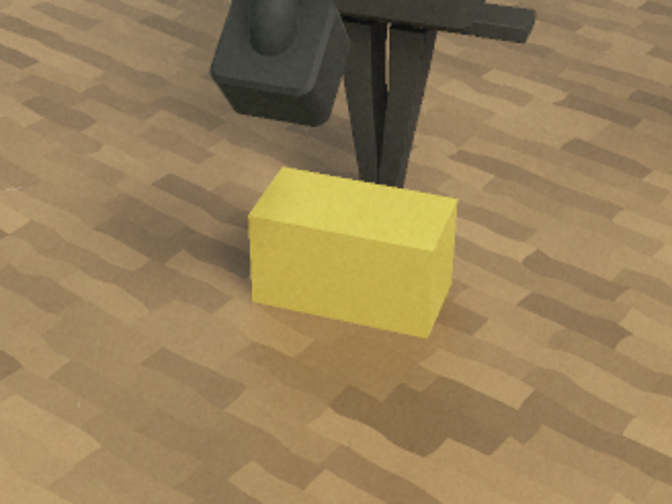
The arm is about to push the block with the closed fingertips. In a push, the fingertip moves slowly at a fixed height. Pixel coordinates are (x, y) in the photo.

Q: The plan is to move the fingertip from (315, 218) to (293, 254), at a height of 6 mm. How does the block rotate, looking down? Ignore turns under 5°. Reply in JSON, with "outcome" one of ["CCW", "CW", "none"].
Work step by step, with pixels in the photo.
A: In the photo, it goes mostly down.
The center of mass is at (353, 251). Projected to the push's height, it's at (353, 279).
The push's line passes left of the center of mass.
Pushing down, left of the center of mass, turns it counterclockwise.
Answer: {"outcome": "CCW"}
